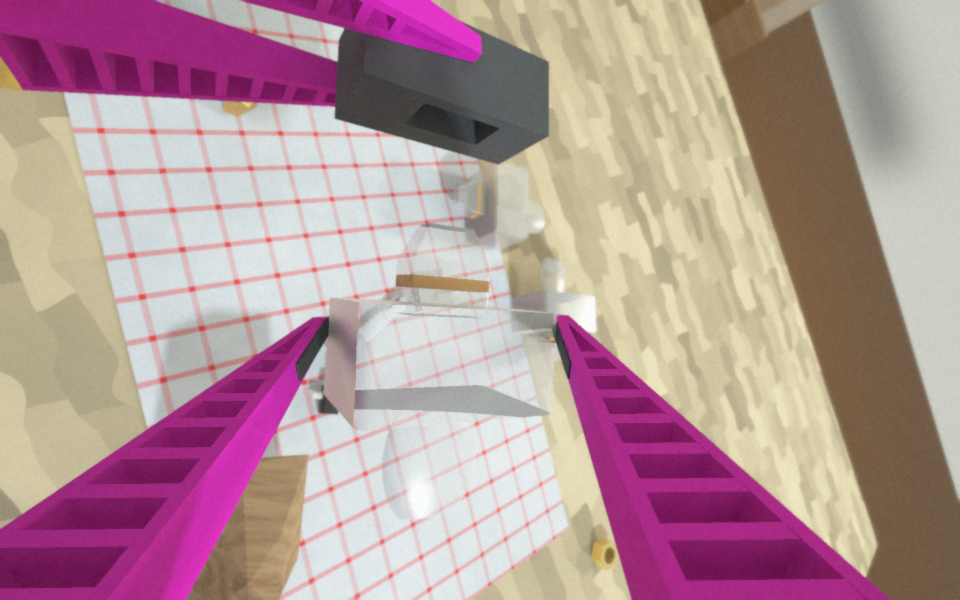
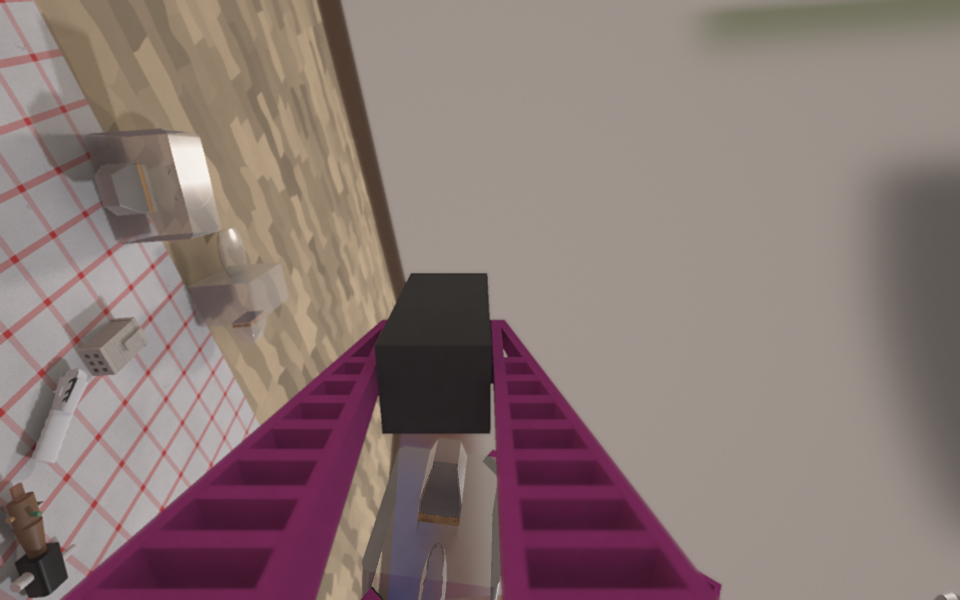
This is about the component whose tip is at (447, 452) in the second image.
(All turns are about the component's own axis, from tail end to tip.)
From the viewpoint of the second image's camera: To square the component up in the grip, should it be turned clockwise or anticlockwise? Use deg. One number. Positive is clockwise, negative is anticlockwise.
29
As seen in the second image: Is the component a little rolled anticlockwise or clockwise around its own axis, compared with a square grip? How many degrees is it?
Anticlockwise, 29°
